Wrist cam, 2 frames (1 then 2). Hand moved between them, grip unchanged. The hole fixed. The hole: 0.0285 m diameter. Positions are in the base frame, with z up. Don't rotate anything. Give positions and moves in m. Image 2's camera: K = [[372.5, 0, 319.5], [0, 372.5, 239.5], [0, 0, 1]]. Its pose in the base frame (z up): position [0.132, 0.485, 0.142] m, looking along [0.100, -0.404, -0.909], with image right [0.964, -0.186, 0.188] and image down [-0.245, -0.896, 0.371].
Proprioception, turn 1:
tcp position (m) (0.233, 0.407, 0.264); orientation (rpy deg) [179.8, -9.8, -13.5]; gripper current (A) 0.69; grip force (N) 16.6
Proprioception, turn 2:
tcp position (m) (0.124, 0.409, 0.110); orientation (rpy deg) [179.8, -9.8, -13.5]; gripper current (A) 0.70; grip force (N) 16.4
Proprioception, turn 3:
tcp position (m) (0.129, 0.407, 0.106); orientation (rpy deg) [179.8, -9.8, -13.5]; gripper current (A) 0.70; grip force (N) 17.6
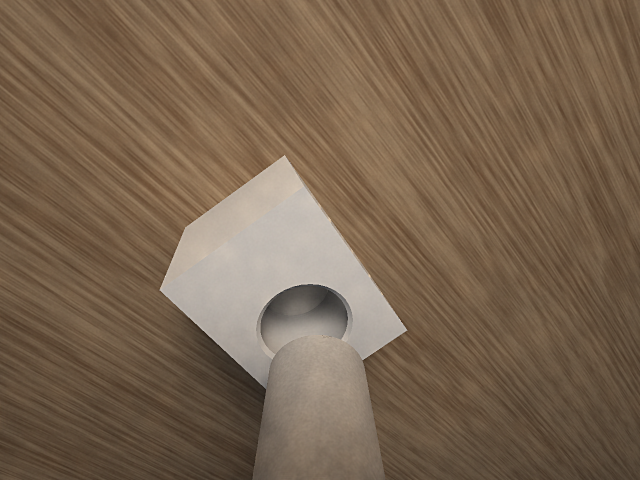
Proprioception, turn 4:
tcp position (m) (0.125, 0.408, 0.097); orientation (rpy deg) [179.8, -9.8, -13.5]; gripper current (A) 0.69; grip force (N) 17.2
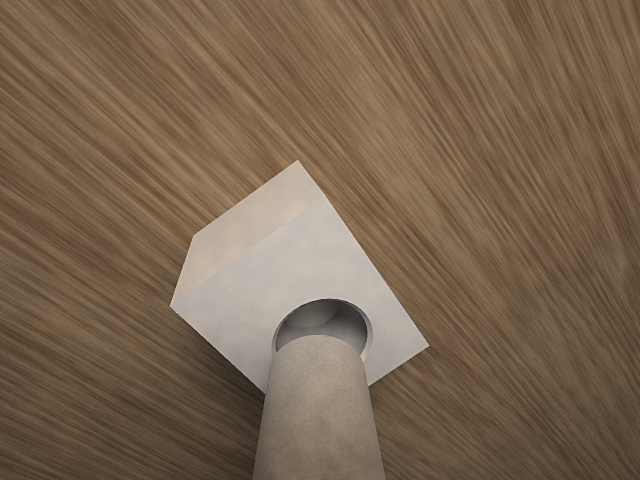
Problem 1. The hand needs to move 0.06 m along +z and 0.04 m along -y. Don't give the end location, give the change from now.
(0.000, -0.040, 0.060)
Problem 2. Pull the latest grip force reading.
17.2 N
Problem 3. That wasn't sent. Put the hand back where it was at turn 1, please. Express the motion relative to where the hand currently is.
(0.108, -0.001, 0.167)
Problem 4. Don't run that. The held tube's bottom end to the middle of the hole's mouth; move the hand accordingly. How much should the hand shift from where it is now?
(0.004, 0.005, -0.005)
